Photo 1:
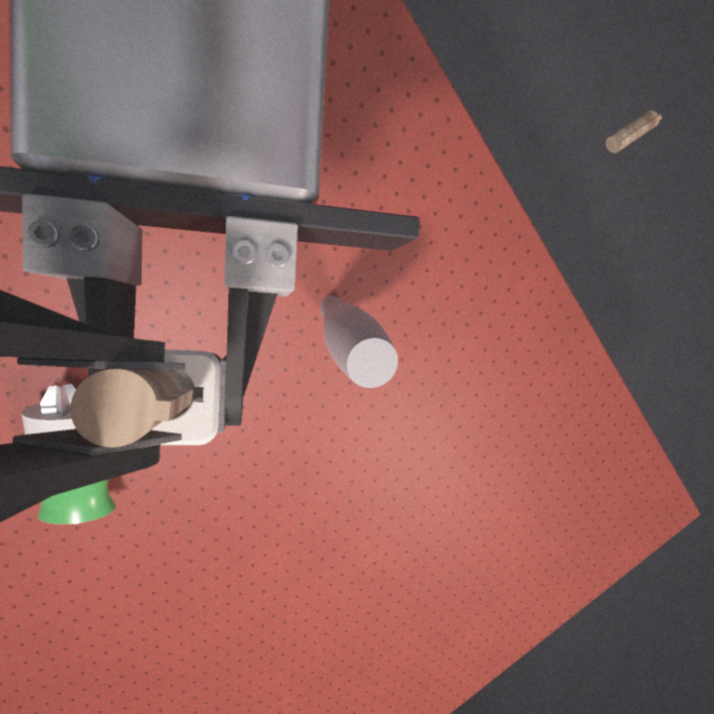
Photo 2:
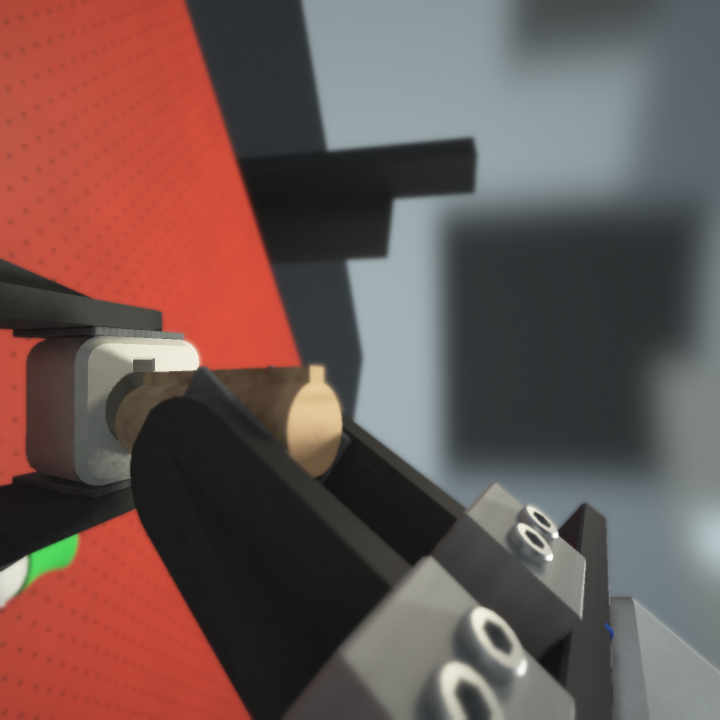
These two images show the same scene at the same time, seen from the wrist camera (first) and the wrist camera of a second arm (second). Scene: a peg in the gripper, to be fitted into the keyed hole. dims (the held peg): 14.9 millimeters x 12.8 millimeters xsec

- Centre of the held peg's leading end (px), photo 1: (155, 393)
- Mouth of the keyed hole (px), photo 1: (166, 393)
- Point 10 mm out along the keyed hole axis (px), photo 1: (157, 395)
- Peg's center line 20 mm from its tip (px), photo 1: (136, 400)
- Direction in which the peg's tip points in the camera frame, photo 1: [-0.26, 0.02, 0.97]
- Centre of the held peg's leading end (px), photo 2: (150, 420)
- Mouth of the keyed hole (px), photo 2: (143, 407)
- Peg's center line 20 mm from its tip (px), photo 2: (234, 424)
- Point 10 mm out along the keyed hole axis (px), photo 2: (182, 411)
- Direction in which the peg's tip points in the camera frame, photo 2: [-0.87, 0.04, 0.49]
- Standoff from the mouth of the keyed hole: 2 mm
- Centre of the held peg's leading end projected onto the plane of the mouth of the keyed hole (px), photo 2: (144, 420)
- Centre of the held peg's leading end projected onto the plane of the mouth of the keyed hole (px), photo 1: (157, 393)
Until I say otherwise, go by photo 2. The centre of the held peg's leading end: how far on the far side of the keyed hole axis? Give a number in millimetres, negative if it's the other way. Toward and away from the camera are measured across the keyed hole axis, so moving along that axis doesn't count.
0
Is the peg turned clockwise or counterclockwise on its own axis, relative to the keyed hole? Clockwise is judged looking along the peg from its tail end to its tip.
Clockwise
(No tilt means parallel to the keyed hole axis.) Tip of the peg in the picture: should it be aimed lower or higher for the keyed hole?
higher
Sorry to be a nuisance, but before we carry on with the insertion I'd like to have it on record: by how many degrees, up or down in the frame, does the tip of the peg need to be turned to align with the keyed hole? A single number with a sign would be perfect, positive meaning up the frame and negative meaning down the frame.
+2°
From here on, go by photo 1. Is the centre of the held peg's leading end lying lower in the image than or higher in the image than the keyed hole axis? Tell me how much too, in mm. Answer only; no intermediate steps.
0 mm
